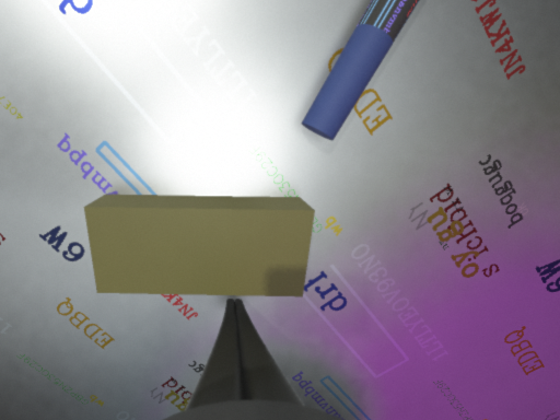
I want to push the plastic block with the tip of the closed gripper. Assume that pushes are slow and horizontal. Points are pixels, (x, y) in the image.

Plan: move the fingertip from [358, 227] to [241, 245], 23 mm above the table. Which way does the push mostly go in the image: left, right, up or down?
left

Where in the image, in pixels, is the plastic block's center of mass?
[200, 243]

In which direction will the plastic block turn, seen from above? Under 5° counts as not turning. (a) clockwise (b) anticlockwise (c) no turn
c
